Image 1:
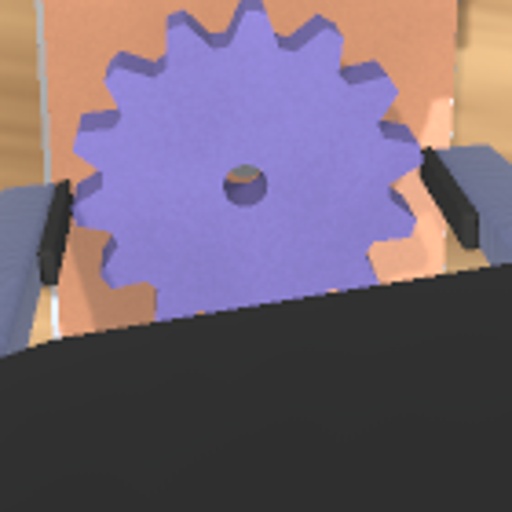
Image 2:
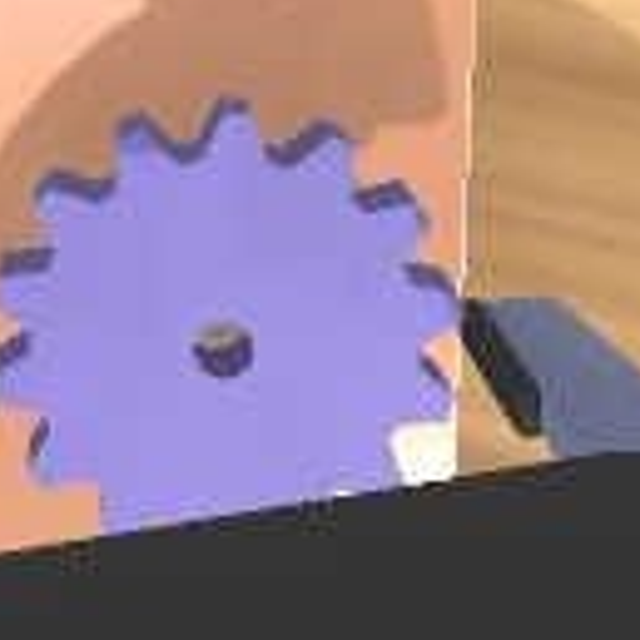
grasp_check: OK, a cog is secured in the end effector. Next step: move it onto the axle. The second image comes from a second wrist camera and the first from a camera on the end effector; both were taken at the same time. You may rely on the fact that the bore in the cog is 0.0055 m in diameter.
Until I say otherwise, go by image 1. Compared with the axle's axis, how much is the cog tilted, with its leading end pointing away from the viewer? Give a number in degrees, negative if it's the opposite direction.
0
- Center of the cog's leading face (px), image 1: (241, 163)
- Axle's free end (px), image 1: (245, 159)
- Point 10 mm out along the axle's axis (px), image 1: (250, 184)
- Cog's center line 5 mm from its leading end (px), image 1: (243, 176)
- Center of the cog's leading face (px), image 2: (218, 320)
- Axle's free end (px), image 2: (211, 316)
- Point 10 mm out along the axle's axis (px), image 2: (216, 350)
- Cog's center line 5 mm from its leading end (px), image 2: (221, 337)
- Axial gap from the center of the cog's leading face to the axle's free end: 1.5 mm
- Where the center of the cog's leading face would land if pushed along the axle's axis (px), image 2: (217, 315)
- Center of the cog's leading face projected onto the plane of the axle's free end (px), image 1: (240, 160)
